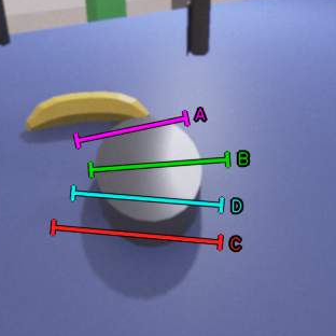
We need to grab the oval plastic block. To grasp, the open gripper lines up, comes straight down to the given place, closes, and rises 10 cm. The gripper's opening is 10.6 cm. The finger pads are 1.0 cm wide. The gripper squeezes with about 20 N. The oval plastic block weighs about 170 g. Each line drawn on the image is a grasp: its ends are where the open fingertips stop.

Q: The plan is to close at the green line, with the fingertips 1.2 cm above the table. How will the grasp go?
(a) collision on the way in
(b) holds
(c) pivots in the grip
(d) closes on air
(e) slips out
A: b
